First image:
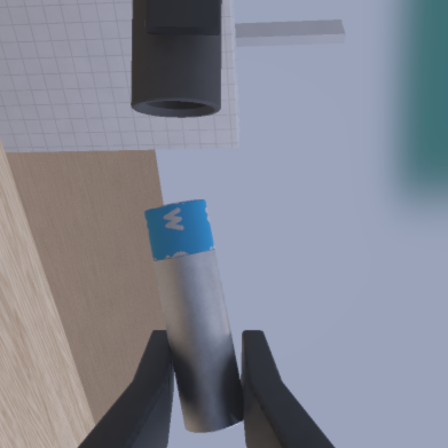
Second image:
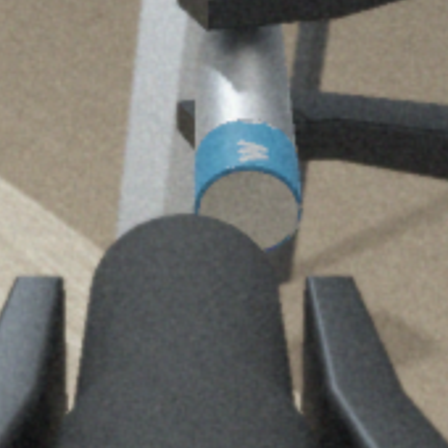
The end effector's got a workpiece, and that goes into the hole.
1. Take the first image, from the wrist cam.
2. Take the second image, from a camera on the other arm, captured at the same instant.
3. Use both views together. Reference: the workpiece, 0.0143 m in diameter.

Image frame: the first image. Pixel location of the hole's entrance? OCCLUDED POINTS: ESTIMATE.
(176, 109)
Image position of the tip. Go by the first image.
(174, 204)
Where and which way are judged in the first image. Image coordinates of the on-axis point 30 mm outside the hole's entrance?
(174, 232)
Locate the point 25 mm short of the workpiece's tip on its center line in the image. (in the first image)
(195, 312)
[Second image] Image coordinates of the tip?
(248, 212)
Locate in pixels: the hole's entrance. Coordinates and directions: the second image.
(184, 300)
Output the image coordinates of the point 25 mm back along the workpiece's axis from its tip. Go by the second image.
(243, 112)
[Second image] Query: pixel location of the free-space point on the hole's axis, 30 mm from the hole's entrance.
(184, 195)
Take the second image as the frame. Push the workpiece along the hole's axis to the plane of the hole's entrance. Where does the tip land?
(257, 297)
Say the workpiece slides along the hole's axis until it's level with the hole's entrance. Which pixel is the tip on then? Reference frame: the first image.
(175, 101)
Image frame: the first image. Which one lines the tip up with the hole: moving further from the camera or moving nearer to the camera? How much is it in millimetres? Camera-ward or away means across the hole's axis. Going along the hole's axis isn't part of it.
8.4 mm further
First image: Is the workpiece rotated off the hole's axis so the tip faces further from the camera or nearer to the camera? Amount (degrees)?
1 degree further
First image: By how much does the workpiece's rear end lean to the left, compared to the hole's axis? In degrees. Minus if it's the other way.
-11
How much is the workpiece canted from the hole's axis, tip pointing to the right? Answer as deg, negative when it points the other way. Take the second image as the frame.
-1
